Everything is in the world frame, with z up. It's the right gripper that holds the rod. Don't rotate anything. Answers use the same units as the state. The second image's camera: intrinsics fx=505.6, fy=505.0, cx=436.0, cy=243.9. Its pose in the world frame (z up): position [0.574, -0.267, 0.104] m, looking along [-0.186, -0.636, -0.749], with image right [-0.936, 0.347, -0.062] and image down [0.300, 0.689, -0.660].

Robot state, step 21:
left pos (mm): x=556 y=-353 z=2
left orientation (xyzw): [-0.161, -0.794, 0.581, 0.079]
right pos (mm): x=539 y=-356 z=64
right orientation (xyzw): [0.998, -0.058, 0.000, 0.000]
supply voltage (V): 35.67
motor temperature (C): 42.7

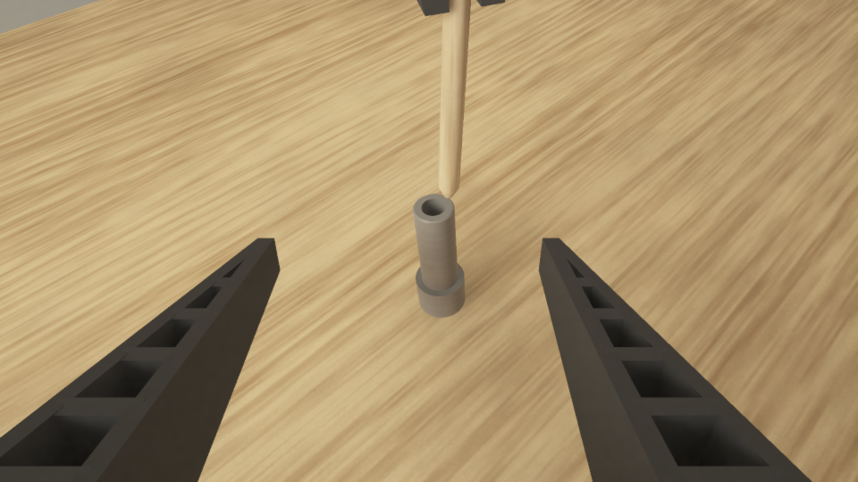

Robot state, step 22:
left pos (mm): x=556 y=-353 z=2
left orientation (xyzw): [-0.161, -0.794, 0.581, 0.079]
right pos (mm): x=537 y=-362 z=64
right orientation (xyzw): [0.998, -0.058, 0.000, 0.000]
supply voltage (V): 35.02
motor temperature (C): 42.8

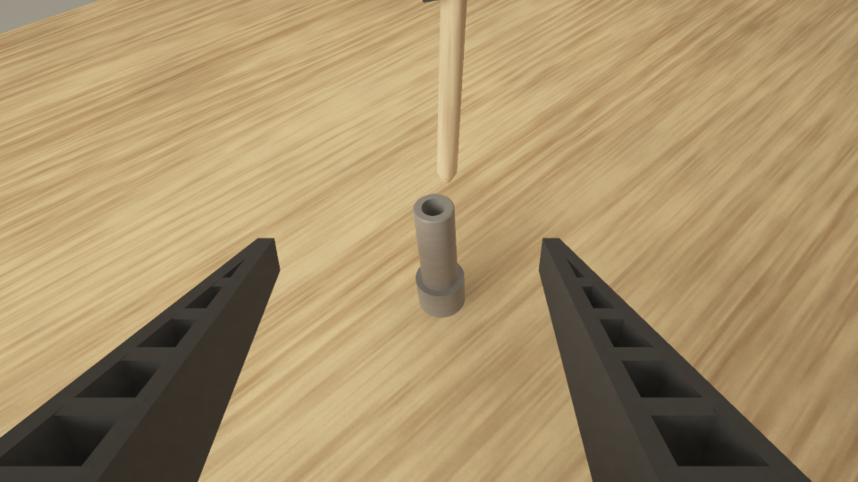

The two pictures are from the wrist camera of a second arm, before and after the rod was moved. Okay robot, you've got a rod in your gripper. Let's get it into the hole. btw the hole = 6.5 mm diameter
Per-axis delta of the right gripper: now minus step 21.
x=-2 y=-6 z=0

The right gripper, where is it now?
x=537 y=-362 z=64
